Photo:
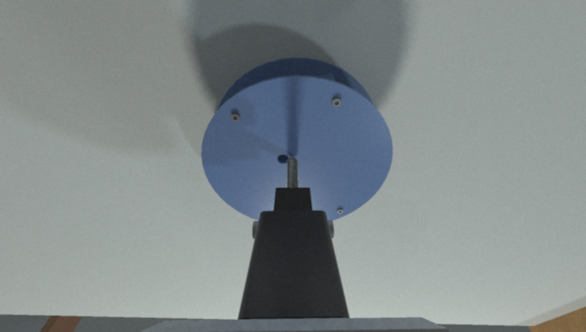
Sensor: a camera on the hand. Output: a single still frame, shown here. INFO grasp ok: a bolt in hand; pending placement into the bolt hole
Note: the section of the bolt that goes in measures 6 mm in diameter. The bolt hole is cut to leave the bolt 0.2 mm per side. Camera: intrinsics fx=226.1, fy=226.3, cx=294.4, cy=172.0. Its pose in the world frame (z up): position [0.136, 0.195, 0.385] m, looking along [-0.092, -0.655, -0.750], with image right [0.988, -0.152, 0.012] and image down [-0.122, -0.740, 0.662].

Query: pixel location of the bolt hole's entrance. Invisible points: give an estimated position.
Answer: [283, 159]
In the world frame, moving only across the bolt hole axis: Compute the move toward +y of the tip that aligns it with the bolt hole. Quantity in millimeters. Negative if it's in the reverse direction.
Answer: 1
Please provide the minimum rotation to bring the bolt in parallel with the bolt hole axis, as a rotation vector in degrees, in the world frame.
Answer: [-2, 0, 0]
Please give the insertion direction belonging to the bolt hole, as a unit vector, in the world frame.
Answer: [0.00, 0.00, -1.00]
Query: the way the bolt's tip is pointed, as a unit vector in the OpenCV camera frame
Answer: [-0.01, -0.69, 0.72]
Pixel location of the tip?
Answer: [292, 161]
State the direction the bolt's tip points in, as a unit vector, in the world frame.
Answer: [0.01, 0.04, -1.00]
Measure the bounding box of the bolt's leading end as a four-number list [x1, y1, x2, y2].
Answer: [287, 157, 297, 165]
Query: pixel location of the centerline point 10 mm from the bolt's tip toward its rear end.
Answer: [292, 174]
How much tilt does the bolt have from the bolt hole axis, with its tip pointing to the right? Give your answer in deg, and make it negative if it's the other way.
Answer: 0
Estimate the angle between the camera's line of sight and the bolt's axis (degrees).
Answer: 41
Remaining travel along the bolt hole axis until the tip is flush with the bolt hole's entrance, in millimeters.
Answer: 2 mm
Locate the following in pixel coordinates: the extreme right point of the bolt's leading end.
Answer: [297, 161]
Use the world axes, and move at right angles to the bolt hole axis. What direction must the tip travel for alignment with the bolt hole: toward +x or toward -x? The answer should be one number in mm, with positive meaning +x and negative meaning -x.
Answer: -5
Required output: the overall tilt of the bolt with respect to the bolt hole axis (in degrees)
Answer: 2
